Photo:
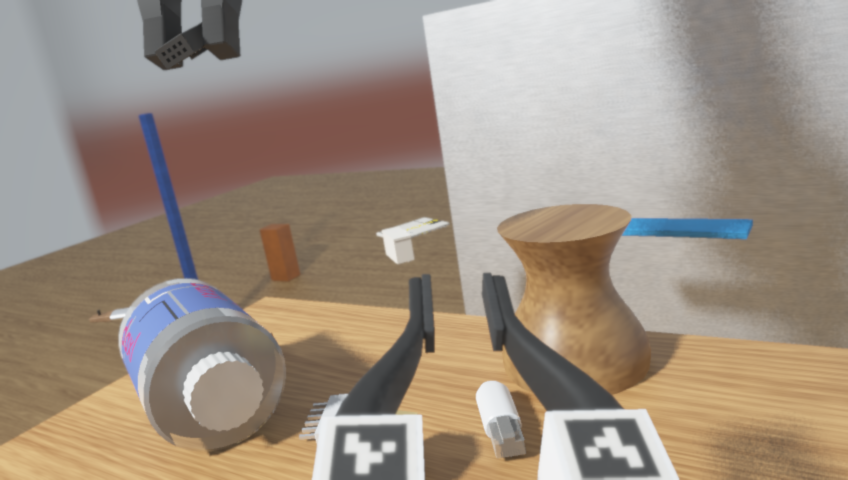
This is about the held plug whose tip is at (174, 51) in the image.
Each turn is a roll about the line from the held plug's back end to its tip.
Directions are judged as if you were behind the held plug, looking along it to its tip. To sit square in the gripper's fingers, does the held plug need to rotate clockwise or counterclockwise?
Counterclockwise
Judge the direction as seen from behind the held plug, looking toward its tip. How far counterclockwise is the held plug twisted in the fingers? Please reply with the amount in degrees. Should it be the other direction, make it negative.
-18.9
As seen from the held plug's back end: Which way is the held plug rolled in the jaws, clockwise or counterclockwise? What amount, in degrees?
Clockwise, 18.9°
